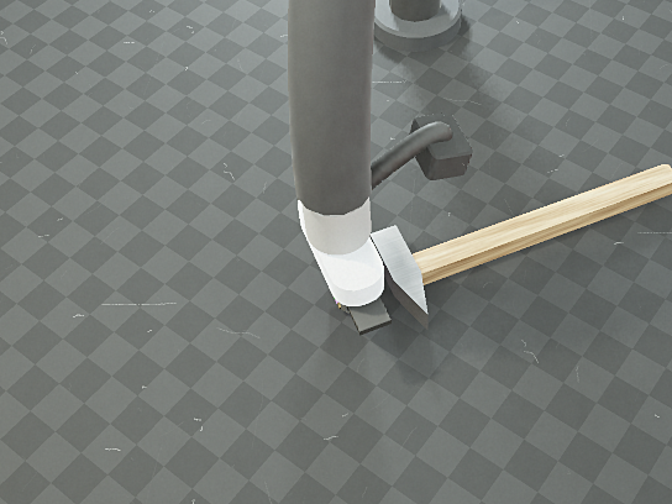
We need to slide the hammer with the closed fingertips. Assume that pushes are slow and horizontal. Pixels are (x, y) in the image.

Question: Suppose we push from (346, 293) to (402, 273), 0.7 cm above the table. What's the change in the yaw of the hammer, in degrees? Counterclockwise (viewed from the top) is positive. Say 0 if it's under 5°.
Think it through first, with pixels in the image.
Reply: In the image, it goes mostly right.
The center of mass is at (423, 263).
The push's line passes through the center of mass.
Pushing right, through the center of mass, slides it with almost no turn.
Answer: 0
